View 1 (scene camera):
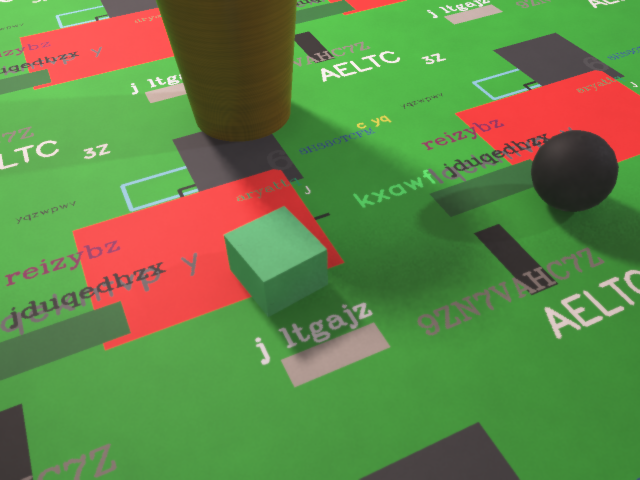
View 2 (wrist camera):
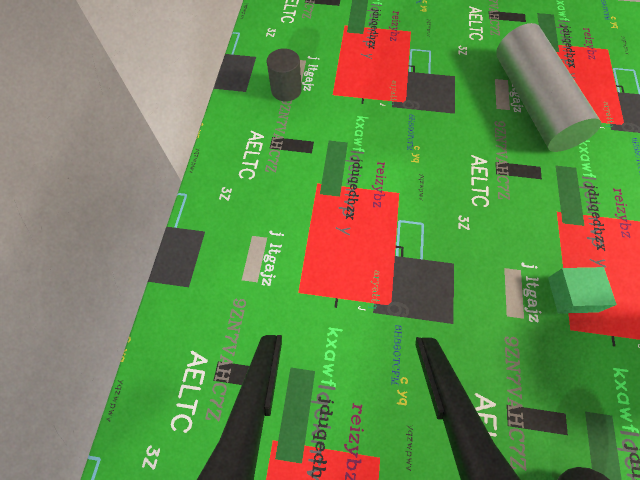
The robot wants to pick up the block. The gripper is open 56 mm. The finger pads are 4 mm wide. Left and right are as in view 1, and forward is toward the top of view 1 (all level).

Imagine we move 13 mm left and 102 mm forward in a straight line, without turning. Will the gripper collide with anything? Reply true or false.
false
